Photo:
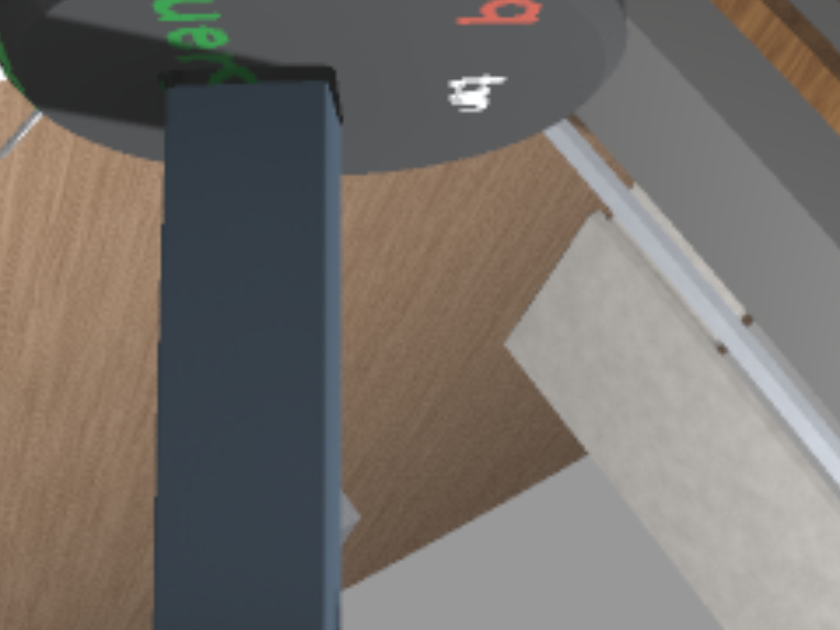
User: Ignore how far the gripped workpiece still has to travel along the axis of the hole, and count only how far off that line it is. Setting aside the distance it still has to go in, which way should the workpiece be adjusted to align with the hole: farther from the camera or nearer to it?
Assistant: Nearer

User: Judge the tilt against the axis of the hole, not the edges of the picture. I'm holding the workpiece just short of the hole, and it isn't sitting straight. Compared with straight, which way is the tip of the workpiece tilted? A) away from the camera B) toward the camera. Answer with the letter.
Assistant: B
